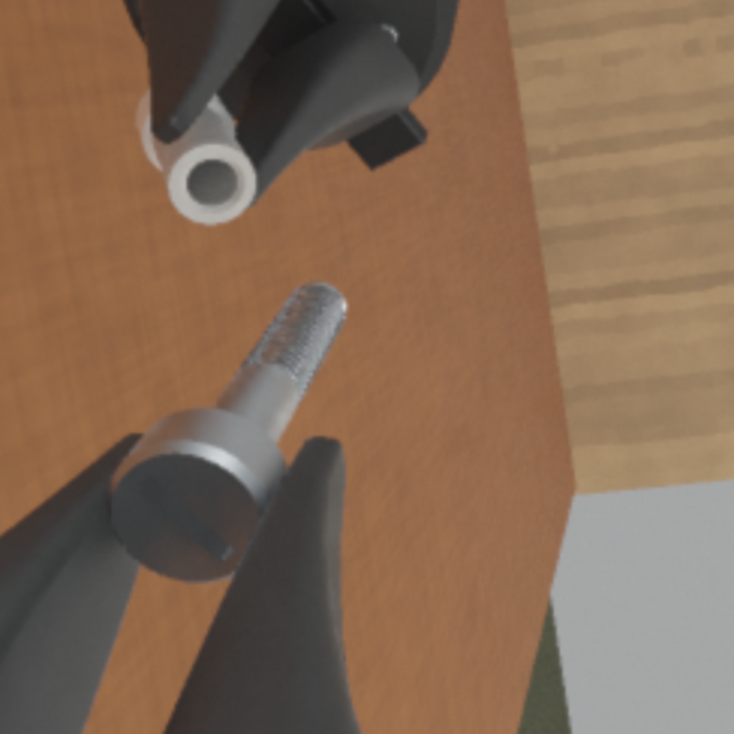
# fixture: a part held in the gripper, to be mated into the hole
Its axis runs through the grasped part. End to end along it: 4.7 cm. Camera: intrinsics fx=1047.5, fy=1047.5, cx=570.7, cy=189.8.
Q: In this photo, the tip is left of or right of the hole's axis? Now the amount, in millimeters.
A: 4.9 mm right
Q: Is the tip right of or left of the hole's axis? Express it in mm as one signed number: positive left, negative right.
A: -4.9
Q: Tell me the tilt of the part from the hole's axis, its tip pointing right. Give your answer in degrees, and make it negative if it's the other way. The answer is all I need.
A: 25
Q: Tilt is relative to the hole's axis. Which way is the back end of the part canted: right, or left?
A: It's canted left.
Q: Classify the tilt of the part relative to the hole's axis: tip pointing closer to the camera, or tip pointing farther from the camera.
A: farther
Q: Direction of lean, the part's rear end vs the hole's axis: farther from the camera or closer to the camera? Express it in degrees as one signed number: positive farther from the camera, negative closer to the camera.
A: -12
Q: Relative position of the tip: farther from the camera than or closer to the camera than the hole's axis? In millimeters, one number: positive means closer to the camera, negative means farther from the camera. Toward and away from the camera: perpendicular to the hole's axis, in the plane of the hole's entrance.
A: -6.2
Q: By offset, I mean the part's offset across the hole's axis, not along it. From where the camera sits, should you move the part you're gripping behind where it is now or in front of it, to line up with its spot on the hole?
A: In front
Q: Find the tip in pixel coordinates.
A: [318, 307]
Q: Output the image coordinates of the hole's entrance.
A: [213, 184]
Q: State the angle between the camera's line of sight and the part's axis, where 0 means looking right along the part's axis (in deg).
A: 28
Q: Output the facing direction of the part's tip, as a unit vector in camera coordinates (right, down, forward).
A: [0.03, -0.30, 0.95]
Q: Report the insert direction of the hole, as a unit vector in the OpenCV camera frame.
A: [-0.43, -0.30, 0.85]
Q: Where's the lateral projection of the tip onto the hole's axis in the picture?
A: [263, 288]
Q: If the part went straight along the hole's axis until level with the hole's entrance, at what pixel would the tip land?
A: [257, 202]
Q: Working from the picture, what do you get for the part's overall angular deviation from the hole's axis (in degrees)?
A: 27
